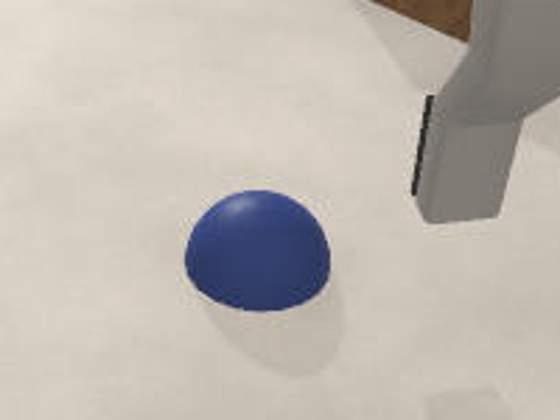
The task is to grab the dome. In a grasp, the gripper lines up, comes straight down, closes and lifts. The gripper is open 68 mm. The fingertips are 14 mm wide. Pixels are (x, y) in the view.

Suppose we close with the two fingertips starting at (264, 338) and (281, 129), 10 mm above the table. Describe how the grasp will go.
It slips out of the fingers as they lift.
